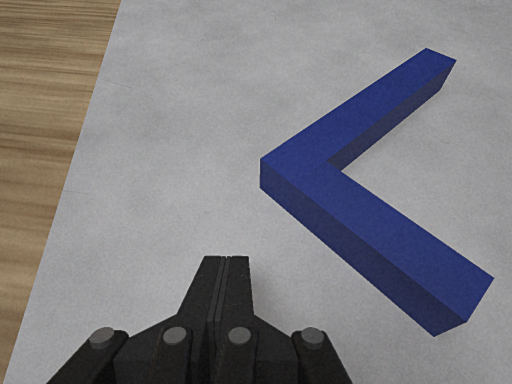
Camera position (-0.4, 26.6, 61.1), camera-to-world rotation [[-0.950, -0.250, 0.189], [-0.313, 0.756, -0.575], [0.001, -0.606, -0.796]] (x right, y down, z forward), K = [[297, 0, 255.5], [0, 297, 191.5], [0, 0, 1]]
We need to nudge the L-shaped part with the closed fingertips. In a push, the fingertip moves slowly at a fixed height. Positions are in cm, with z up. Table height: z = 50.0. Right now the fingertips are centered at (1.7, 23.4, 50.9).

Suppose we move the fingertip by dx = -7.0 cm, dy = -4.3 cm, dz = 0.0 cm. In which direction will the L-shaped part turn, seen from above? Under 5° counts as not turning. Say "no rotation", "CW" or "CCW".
CCW

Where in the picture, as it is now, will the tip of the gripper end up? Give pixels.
(437, 235)

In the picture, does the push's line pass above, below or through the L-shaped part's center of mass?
Below it

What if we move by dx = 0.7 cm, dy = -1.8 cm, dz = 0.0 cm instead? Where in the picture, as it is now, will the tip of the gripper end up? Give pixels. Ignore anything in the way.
(227, 234)

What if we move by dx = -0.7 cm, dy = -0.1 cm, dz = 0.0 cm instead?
(247, 287)
